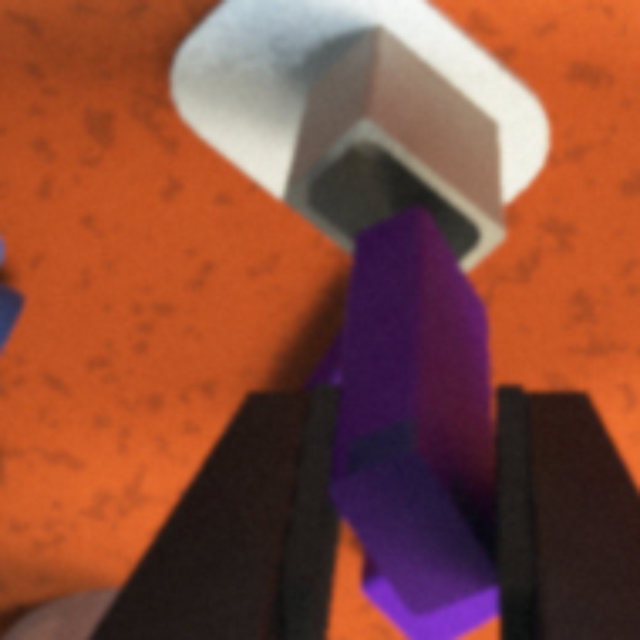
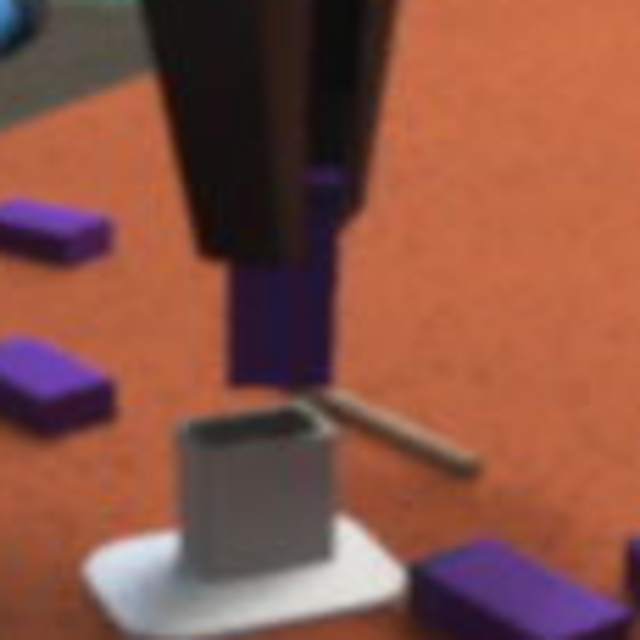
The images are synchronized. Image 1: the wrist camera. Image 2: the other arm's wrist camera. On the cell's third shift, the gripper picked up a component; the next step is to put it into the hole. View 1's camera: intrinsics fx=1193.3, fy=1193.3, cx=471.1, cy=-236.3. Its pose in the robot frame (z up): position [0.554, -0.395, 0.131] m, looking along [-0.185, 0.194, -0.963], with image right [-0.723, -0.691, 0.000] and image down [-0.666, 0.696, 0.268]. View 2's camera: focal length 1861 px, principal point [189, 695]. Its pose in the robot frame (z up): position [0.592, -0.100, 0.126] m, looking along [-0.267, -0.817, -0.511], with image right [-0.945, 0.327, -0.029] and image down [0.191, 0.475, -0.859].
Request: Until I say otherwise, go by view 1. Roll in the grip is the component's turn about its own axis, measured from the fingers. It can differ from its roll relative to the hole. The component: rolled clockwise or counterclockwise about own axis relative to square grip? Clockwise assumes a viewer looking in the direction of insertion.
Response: counterclockwise
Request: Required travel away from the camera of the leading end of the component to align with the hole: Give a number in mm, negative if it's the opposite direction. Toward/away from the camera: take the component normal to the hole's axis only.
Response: -2.1
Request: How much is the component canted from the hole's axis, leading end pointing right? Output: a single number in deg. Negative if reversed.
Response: -1
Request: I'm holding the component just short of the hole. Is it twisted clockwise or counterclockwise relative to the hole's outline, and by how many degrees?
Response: Clockwise, 20 degrees.
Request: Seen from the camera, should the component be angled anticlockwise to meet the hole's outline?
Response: Yes
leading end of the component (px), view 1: [421, 276]
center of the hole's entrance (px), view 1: [393, 216]
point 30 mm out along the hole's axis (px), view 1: [370, 451]
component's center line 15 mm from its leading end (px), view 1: [418, 395]
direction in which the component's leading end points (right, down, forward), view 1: [-0.02, -0.29, 0.96]
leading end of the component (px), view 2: [278, 379]
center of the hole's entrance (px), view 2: [254, 426]
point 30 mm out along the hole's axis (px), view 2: [252, 218]
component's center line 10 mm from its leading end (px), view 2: [280, 311]
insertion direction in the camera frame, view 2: [0.03, 0.86, 0.51]
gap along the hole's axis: 6.3 mm
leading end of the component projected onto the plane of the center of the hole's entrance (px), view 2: [278, 421]
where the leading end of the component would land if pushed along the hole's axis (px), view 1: [423, 235]
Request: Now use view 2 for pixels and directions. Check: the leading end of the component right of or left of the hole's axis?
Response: right
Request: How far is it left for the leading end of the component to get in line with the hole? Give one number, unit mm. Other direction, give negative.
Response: 3.5
